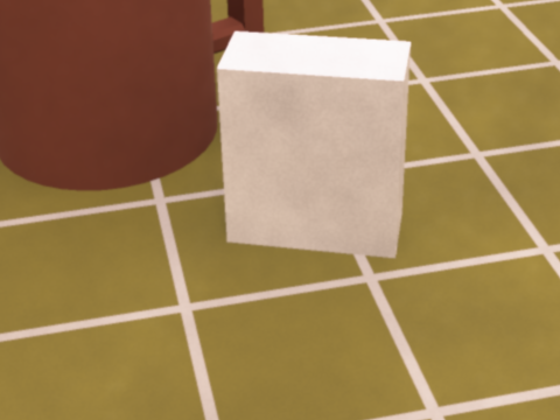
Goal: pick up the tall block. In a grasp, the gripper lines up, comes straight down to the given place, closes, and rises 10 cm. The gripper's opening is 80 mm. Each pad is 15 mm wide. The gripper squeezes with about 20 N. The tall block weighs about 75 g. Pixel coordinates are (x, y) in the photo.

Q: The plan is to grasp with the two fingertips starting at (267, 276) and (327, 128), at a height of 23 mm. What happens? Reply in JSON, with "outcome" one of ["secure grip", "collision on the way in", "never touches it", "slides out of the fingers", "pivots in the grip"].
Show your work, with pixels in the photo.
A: Way in: clear.
The fingers overlap it by 40 mm from their tips.
Width at the pads: 23 mm
Once gripped, the pads press on it head-on.
Weight: about 75 g
Center of mass: (315, 145), 1 mm horizontally from the middle of where it's gripped
The pads can hold that.
Answer: {"outcome": "secure grip"}
